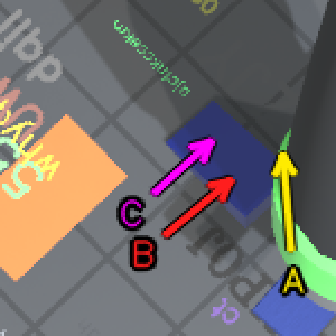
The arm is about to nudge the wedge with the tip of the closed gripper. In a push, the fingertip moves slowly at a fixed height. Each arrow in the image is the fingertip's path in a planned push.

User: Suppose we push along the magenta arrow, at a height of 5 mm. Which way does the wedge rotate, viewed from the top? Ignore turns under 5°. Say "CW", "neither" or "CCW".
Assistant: CW
